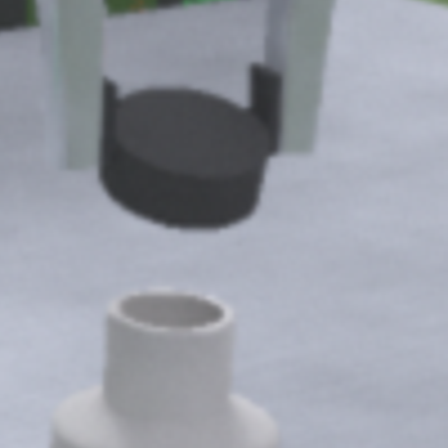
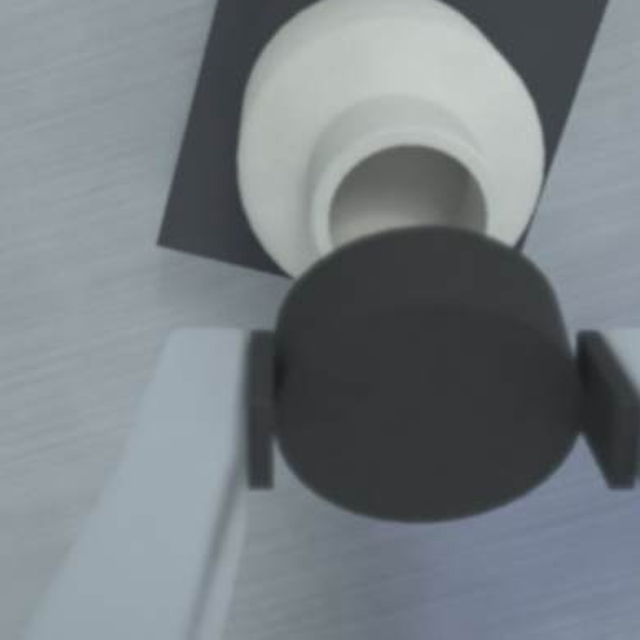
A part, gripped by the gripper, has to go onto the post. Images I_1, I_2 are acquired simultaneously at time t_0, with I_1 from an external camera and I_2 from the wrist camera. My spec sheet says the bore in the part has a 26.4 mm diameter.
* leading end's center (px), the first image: [178, 184]
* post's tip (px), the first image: [171, 310]
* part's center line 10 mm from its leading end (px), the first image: [187, 141]
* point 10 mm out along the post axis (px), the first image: [173, 261]
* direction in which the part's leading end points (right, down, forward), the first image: [-0.09, 0.86, 0.50]
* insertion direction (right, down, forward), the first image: [-0.01, 0.98, 0.22]
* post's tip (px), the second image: [407, 221]
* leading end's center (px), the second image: [417, 337]
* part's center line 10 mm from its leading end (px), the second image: [425, 404]
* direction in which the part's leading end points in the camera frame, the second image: [0.00, -0.58, 0.81]
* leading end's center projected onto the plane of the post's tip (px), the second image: [393, 250]
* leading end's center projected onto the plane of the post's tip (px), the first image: [171, 317]

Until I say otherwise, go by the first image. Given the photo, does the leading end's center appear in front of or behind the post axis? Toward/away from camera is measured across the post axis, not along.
in front

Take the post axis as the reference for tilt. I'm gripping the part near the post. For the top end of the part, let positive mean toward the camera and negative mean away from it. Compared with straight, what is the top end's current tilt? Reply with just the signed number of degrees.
16

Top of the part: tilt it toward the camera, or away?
Away

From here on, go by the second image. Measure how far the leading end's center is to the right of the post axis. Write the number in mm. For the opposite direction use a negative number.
-2.8

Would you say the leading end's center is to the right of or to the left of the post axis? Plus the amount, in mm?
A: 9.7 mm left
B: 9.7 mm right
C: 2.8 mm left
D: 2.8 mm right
C
